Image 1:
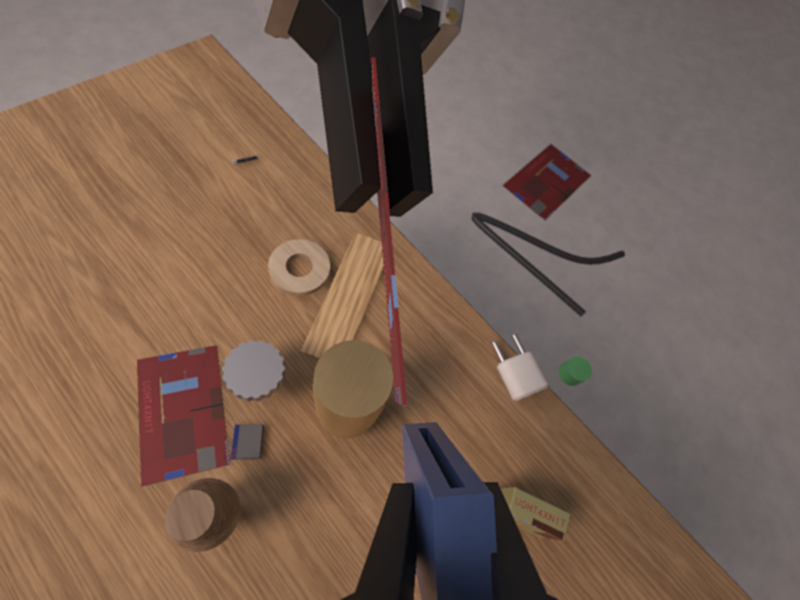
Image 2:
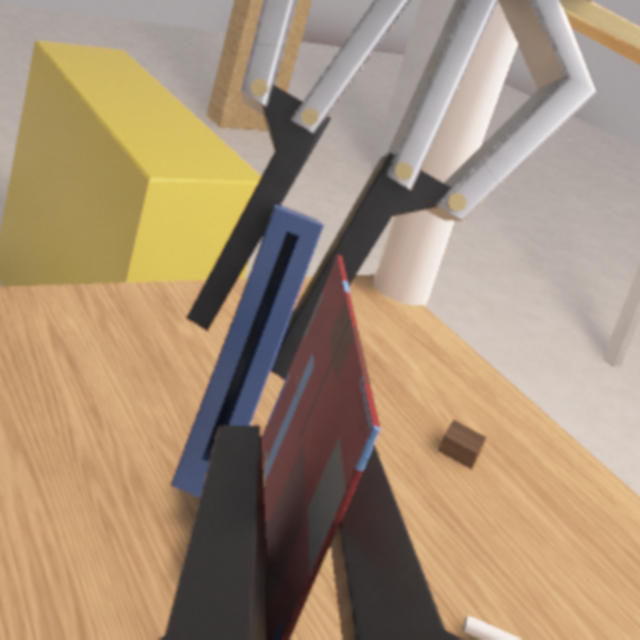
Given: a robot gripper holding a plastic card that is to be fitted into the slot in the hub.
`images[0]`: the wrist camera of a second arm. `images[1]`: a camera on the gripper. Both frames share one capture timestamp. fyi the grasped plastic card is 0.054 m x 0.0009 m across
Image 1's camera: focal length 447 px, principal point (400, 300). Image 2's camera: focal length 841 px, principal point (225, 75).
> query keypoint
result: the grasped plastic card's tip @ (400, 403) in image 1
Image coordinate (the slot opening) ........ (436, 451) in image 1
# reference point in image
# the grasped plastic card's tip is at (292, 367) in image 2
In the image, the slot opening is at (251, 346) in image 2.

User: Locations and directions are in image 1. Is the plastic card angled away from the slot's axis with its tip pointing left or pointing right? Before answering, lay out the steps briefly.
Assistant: Tip at (400, 403)
50 mm back along its center line: (384, 230)
If it were straight, that would be at (391, 222)
The difference has a component of 8.6 px left
At about 3.49 px/mm, that's 8.6 / 3.49 = 2.5 mm
Its tail end leans asin(2.5 / 50) = 3° that way, so its tip points right
Answer: Right
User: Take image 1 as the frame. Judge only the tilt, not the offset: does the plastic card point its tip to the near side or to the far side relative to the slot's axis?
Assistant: Near side
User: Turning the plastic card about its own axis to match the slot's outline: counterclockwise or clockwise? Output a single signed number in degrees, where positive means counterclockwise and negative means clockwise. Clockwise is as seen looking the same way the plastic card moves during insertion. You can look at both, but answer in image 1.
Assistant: 2
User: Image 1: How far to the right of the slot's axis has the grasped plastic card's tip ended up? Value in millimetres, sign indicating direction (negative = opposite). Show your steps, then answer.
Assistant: Tip at (400, 403), slot at (436, 451)
Gap along the axis ≈ 13.8 mm
Pushed straight in, it lands at (402, 455)
Its miss has a component of 34.1 px left
Scale that way ≈ 3.66 px/mm
Offset = 34.1 / 3.66 = 9.3 mm
Answer: -9.3
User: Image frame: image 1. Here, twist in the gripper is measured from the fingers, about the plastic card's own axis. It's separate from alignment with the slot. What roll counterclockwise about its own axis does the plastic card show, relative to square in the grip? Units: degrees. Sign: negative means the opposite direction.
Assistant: -26
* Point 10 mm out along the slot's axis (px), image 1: (434, 414)
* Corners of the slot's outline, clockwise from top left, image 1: (417, 428), (427, 427), (465, 487), (450, 488)
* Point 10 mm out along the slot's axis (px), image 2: (249, 354)
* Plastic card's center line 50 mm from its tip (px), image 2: (290, 482)
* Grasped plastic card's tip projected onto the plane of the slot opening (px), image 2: (291, 355)
